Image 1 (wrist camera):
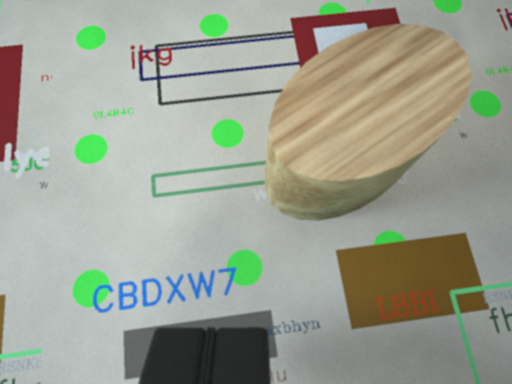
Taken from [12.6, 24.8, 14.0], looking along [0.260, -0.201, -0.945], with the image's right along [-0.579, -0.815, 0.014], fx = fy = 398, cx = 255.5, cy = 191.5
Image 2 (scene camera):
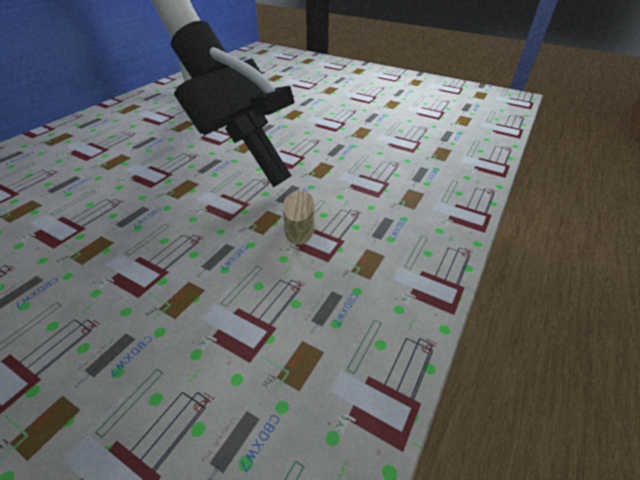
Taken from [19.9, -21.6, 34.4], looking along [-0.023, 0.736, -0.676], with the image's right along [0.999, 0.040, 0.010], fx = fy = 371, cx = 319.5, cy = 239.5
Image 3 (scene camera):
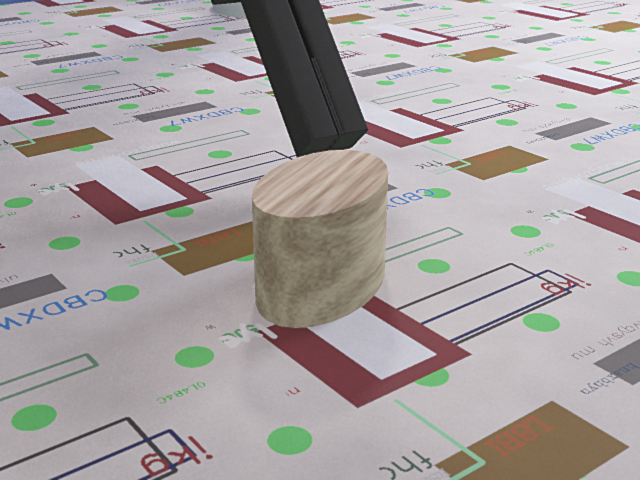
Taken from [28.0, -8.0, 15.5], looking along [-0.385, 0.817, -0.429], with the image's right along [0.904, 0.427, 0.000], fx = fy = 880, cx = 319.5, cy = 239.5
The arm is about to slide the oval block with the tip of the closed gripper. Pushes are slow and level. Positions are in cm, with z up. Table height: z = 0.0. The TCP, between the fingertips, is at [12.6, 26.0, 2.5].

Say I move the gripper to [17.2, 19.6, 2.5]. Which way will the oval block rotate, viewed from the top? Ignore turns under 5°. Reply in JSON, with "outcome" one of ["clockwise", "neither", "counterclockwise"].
{"outcome": "clockwise"}
